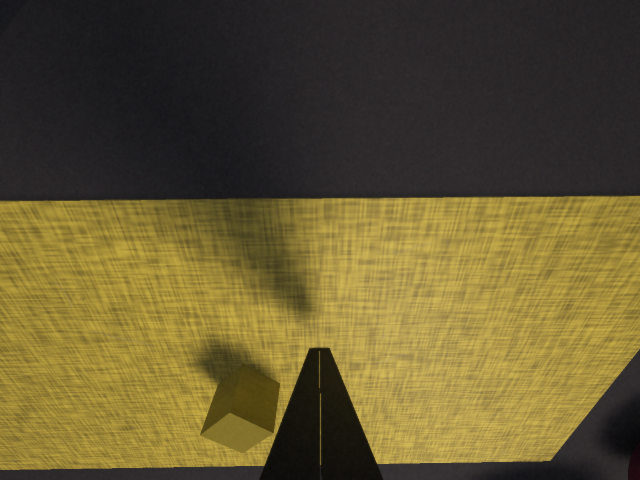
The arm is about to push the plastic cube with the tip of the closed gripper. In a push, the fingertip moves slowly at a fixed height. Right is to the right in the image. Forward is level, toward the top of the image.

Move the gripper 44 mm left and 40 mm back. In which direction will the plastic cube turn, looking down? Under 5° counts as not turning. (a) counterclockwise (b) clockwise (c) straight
a

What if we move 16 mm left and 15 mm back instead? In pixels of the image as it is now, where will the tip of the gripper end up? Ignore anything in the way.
(287, 375)

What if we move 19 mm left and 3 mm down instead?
(281, 349)

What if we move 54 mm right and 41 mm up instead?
(479, 455)
